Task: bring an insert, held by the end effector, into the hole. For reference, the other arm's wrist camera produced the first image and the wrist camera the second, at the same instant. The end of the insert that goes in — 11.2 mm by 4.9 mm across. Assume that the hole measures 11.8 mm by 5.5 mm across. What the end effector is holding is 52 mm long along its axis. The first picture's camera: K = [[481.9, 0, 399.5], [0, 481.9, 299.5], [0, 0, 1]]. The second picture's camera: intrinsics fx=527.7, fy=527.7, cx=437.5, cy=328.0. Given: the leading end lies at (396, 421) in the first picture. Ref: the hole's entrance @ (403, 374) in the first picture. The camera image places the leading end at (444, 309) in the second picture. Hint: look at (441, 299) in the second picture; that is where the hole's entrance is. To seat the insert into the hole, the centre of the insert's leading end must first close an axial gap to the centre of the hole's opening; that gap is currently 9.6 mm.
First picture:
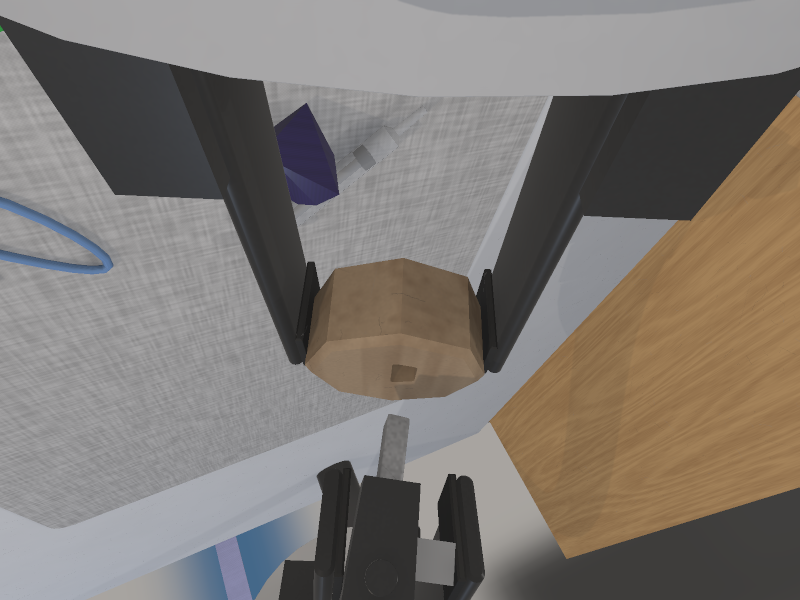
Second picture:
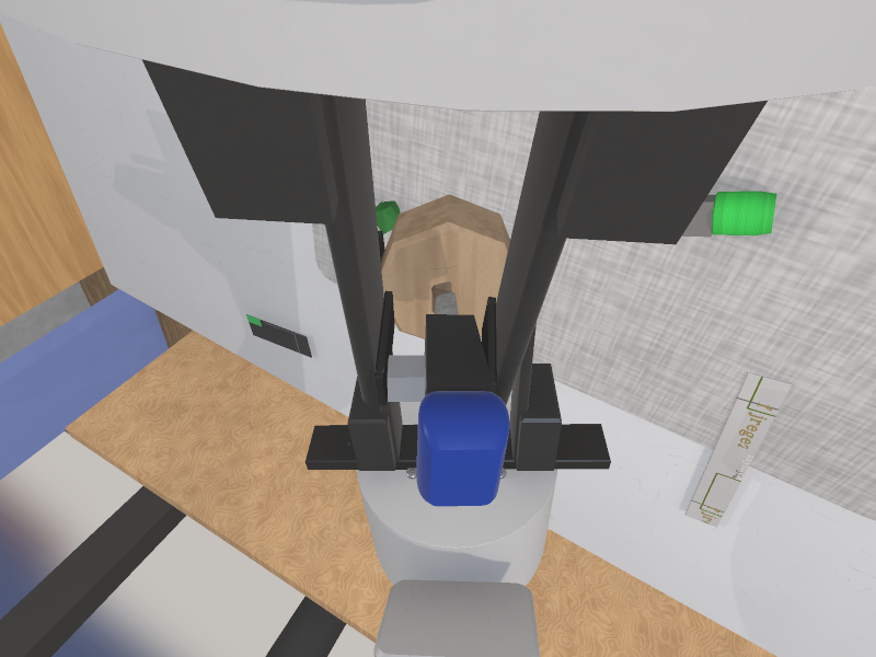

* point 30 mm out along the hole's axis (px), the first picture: (398, 522)
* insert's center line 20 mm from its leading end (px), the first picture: (384, 520)
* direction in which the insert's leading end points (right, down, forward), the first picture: [0.12, -0.87, 0.47]
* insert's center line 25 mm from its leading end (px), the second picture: (452, 375)
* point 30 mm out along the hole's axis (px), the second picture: (438, 373)
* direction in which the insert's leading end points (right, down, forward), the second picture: [-0.06, -0.61, 0.79]
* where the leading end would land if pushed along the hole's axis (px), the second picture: (445, 288)
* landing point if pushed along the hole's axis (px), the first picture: (398, 379)

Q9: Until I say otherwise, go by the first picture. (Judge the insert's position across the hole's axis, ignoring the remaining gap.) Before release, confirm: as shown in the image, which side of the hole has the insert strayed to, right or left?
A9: Left

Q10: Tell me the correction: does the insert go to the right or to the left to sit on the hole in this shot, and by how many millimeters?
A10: To the right, 1.1 millimeters

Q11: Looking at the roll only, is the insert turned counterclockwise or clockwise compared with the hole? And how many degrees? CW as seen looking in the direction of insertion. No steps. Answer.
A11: 3.5° clockwise

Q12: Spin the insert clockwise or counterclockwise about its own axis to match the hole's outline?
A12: counterclockwise

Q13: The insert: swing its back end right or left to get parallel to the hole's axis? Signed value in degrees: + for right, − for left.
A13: 5.1

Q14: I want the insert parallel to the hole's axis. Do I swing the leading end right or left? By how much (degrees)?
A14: 5.1° left

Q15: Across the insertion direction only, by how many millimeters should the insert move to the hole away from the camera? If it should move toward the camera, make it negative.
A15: -3.6 mm

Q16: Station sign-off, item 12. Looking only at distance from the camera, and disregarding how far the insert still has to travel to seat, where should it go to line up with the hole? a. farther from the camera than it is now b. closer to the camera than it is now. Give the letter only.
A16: b

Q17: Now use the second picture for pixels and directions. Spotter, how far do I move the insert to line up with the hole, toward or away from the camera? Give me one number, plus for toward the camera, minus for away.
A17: -3.7 mm
